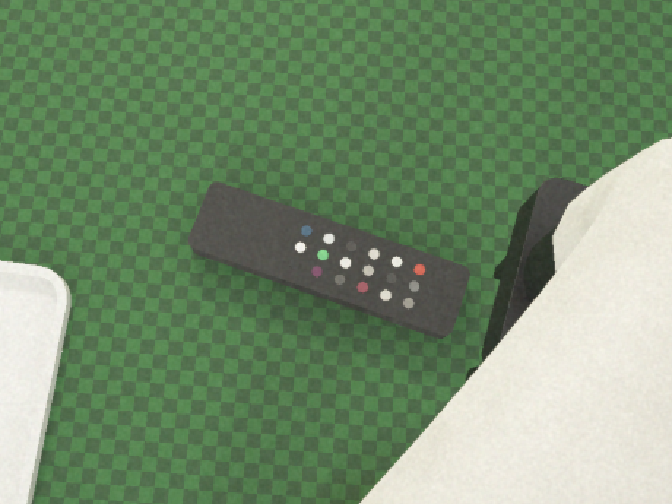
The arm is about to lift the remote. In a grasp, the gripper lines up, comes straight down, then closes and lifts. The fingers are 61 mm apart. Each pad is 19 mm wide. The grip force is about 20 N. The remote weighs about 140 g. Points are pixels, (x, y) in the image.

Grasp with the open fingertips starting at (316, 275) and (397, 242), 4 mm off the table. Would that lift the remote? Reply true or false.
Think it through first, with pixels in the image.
Way in: a finger hits the remote at (404, 245).
Answer: false
